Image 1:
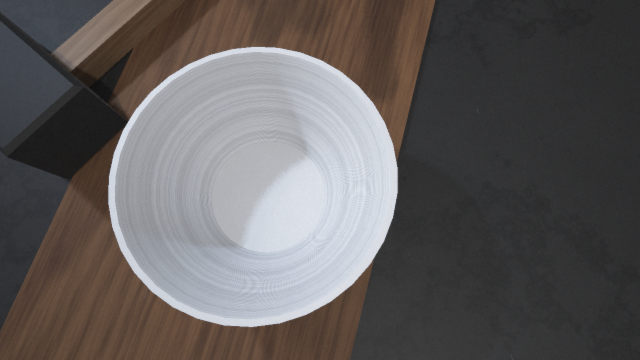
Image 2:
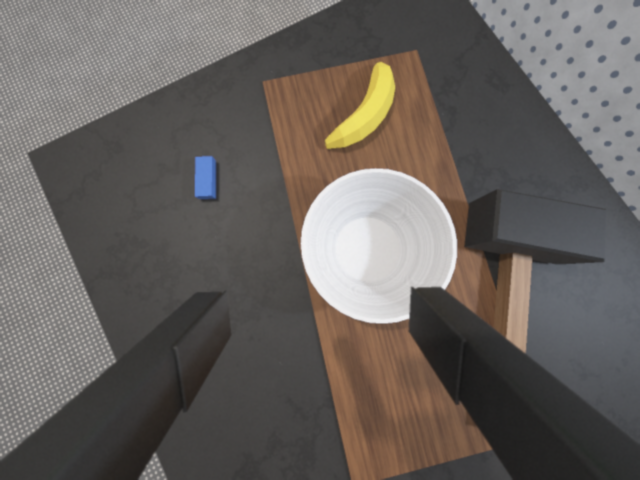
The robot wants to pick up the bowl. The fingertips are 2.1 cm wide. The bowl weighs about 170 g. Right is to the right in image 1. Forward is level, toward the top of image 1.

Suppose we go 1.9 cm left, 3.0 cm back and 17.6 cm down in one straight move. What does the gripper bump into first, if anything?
Nothing
